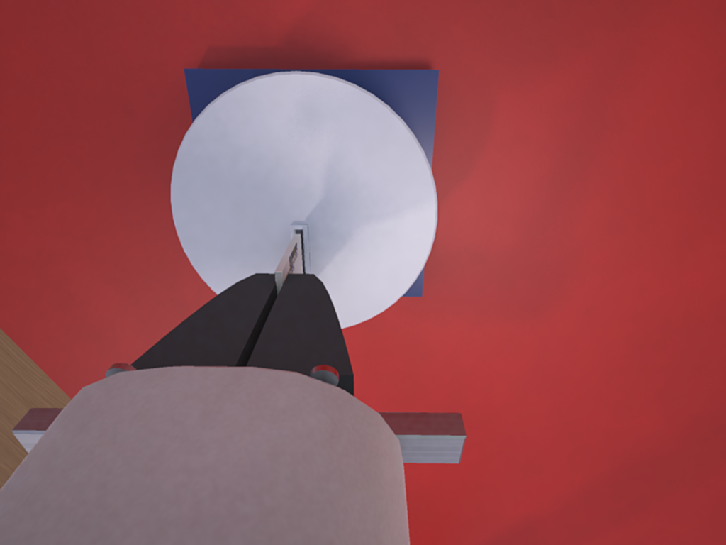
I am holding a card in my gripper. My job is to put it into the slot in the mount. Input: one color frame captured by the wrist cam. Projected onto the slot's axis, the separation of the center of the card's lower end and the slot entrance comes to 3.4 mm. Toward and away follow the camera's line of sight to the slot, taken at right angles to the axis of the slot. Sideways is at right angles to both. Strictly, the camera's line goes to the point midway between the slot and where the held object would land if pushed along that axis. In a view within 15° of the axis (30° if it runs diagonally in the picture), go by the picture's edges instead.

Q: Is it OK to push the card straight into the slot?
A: Yes. It's lined up and straight, so push it straight in.
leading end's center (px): (299, 265)
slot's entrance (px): (300, 261)
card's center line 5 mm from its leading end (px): (297, 271)
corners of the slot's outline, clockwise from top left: (295, 229), (302, 229), (306, 291), (299, 291)
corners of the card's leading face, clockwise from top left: (294, 233), (300, 234), (304, 295), (298, 295)
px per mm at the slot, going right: 2.8
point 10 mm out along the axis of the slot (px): (296, 273)
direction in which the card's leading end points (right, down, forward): [0.01, -0.41, 0.91]
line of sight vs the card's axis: 25°
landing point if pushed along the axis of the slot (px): (301, 262)
